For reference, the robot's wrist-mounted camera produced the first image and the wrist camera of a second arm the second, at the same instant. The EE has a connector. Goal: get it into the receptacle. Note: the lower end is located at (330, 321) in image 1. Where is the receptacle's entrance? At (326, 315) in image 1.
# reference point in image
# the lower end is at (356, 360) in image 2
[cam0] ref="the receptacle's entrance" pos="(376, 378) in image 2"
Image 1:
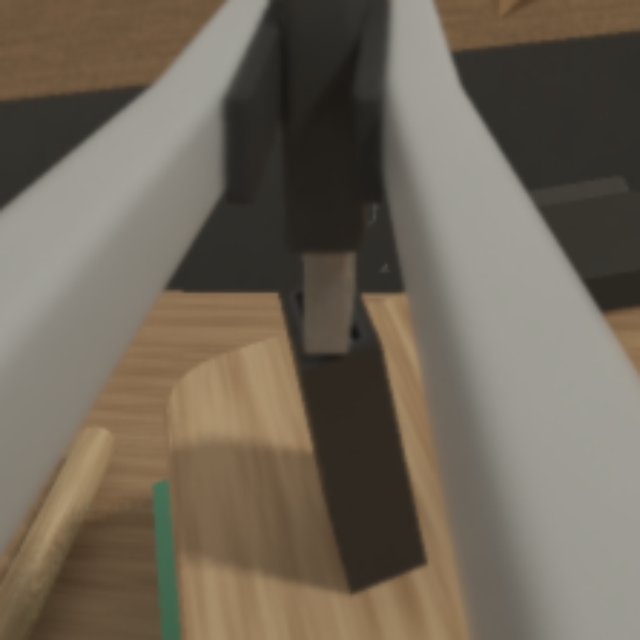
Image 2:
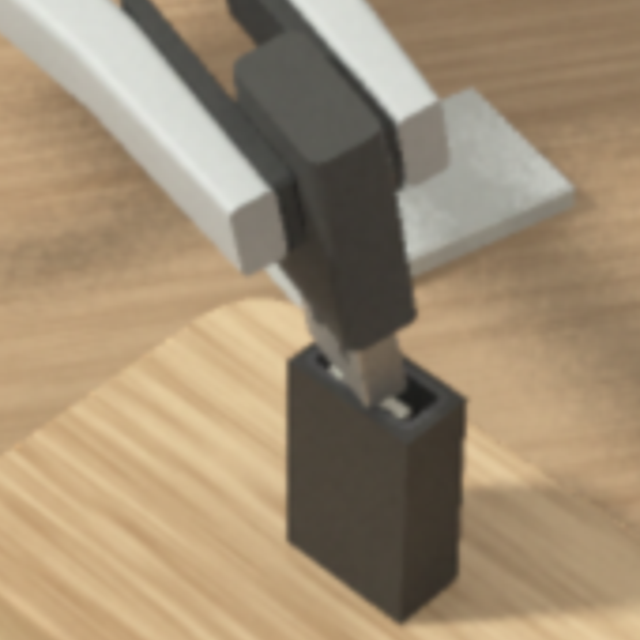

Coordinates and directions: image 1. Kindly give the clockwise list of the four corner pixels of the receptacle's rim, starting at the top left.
(294, 293), (337, 279), (362, 339), (314, 355)

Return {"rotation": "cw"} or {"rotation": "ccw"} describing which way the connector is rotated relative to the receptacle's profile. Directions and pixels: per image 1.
{"rotation": "cw"}

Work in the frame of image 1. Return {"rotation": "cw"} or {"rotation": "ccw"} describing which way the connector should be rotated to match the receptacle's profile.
{"rotation": "ccw"}

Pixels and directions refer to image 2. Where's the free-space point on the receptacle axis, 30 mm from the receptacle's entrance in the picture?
(382, 150)

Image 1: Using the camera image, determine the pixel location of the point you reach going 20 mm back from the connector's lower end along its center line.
(328, 145)

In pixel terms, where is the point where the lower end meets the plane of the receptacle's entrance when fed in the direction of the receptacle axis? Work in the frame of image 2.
(356, 365)

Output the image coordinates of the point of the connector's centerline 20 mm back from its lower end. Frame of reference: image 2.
(331, 231)

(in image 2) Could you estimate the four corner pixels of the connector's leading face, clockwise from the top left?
(306, 332), (345, 310), (408, 389), (369, 411)

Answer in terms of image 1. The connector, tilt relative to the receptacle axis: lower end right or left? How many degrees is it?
11 degrees left

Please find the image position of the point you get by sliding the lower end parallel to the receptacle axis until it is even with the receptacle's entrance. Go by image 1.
(332, 328)

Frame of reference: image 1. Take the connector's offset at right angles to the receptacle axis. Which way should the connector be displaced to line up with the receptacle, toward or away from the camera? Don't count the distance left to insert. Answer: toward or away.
away

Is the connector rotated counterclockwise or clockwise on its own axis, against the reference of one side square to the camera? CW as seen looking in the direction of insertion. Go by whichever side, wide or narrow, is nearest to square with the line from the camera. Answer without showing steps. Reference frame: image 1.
clockwise

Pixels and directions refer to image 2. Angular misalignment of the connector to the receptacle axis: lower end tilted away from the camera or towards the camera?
away

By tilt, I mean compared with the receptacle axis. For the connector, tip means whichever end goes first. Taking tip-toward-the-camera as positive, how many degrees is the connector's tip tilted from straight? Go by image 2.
-8 degrees
